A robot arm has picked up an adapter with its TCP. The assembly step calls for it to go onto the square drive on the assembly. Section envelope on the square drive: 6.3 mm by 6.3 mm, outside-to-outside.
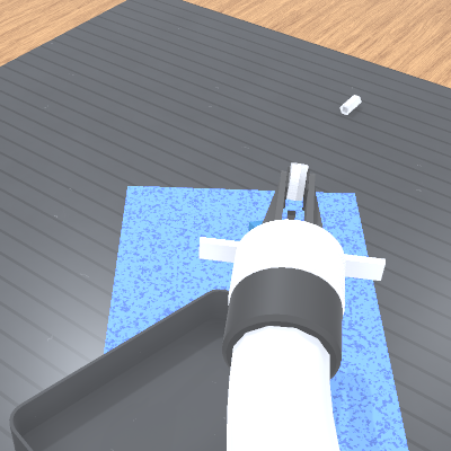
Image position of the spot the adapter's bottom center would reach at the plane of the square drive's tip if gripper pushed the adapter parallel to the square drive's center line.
(292, 209)
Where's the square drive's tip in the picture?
(291, 212)
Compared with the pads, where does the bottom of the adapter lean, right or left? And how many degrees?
2.1° left
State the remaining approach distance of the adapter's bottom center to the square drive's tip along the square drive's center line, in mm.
10 mm
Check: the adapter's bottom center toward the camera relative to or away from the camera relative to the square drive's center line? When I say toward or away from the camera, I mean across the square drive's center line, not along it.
away
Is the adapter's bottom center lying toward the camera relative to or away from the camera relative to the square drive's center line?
away
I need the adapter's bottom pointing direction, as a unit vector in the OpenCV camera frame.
[-0.12, 0.96, 0.26]
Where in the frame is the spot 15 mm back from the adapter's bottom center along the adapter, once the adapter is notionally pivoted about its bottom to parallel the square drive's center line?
(296, 183)
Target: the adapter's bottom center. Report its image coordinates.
(293, 199)
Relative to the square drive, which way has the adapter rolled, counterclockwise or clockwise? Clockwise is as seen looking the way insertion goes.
clockwise
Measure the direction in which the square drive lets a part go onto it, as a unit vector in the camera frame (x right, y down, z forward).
[0.01, 0.73, 0.68]
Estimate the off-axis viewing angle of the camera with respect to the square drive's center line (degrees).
51.9
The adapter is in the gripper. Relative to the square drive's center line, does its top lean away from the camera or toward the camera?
away
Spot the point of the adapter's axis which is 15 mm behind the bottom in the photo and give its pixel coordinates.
(297, 180)
